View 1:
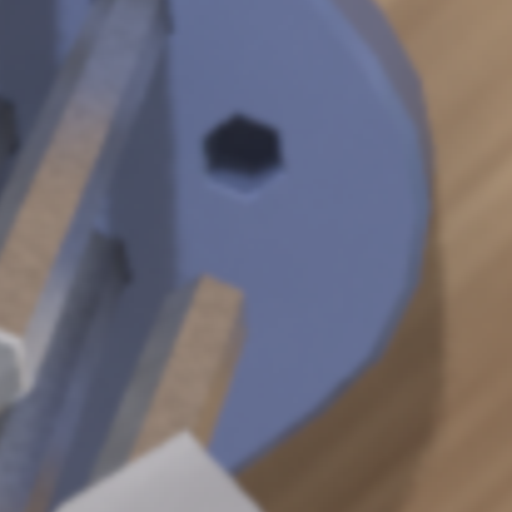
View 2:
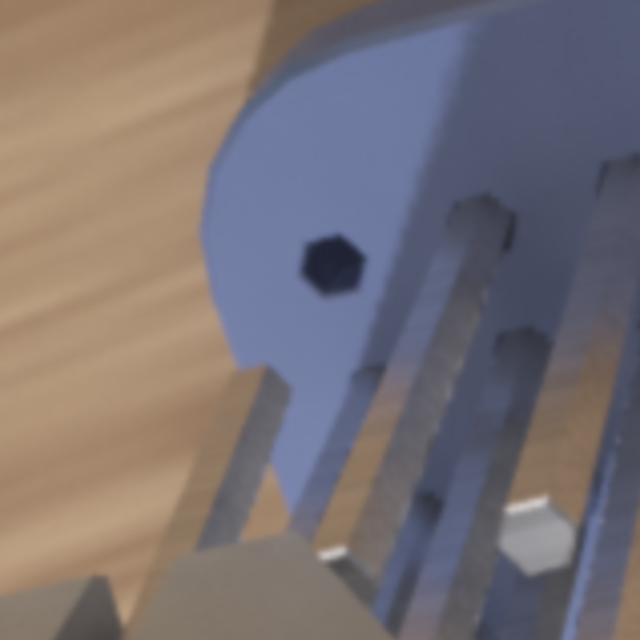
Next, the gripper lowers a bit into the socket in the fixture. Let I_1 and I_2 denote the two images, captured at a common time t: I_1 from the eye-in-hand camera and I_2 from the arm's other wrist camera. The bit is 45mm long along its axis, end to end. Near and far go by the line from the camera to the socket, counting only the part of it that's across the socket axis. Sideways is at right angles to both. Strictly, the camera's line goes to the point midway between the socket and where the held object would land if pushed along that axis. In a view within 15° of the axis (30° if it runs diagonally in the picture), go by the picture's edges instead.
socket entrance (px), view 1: (242, 156)
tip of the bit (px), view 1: (208, 313)
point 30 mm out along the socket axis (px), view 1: (165, 429)
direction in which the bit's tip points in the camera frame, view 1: [0.00, -0.22, 0.98]
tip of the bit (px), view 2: (258, 394)
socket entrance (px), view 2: (333, 265)
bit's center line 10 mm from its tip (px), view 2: (224, 483)
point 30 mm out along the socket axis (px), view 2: (200, 519)
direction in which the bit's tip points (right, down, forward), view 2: [0.00, -0.22, 0.98]
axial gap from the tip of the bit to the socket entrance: 17.7 mm
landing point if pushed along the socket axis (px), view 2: (330, 258)
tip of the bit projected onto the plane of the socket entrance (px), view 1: (248, 165)
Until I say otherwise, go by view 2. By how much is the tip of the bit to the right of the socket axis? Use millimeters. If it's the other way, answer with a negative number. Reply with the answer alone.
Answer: -0.3
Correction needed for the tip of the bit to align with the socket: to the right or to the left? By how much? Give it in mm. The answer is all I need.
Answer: 0.3 mm right
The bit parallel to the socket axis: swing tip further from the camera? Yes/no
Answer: no
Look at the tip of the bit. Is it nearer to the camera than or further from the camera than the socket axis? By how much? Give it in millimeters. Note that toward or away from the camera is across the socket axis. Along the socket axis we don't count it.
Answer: 0.3 mm nearer
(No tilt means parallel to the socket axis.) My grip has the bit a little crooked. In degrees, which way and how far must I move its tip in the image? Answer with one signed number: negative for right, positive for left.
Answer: -2.9°
